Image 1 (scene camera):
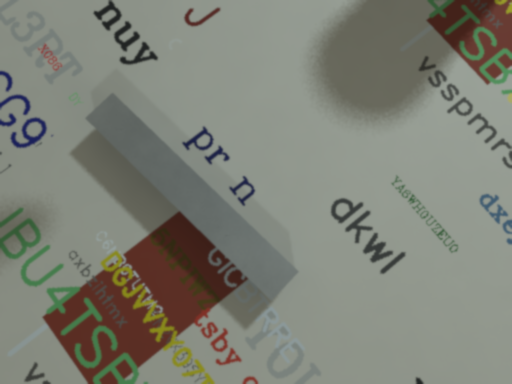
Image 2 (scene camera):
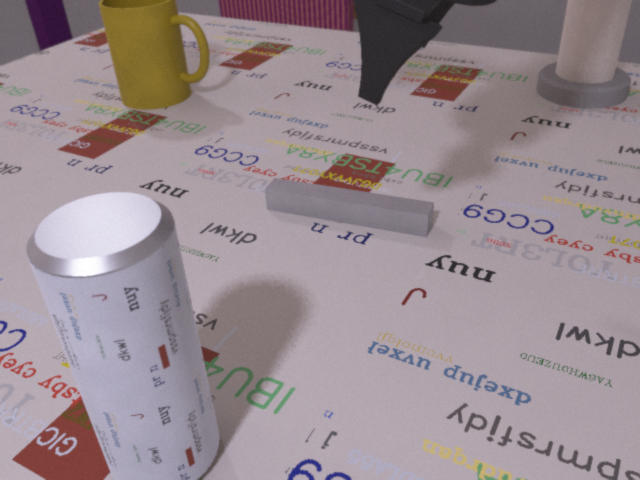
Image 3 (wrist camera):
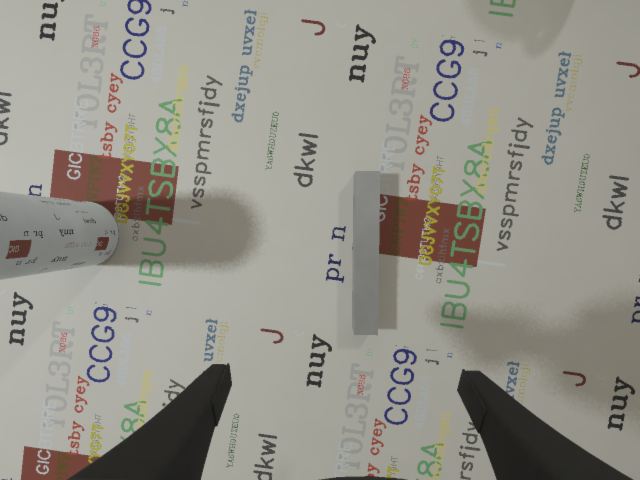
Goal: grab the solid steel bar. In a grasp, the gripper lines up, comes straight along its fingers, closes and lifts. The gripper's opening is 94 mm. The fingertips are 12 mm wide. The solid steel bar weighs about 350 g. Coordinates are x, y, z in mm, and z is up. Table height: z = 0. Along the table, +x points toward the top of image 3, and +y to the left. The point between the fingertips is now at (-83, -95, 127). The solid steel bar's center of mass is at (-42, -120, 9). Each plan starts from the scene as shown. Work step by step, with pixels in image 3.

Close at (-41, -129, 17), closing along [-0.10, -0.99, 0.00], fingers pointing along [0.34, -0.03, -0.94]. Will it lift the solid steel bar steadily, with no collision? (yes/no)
Open fingertips: (317, 246) and (437, 258)
Their height above the table: 17 mm
Way in: clear.
The fingers overlap it by 4 mm from their tips.
Width at the pads: 18 mm
Once gripped, the pads press on it head-on.
Weight: about 350 g
Center of mass: (365, 252)
The pads can hold that.
Answer: yes

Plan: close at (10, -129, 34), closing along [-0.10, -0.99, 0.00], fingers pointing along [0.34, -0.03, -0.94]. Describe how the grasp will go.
Open fingertips: (317, 176) and (448, 189)
Their height above the table: 34 mm
Way in: clear.
Between the pads: nothing. They close 14 mm short of it.
Answer: The fingers miss it, and close on air.

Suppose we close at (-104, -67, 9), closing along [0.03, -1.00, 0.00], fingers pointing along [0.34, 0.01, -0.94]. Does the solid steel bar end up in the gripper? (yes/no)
Open fingertips: (241, 330) and (356, 326)
Their height above the table: 9 mm
Way in: a finger hits the solid steel bar at (364, 334).
Answer: no

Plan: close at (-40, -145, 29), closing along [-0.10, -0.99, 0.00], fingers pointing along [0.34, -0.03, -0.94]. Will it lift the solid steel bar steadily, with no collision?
Open fingertips: (338, 246) and (466, 259)
Their height above the table: 29 mm
Way in: clear.
Between the pads: nothing. They close 9 mm short of it.
Answer: No
